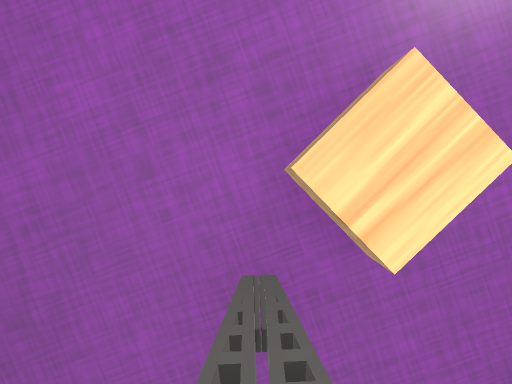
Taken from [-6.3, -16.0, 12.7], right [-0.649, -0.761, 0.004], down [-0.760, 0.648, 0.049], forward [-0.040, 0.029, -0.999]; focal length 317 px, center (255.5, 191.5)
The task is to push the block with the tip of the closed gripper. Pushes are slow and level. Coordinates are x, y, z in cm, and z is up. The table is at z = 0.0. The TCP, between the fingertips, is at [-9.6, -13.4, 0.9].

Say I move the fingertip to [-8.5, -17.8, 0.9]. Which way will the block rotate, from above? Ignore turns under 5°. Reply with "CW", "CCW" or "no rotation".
CW
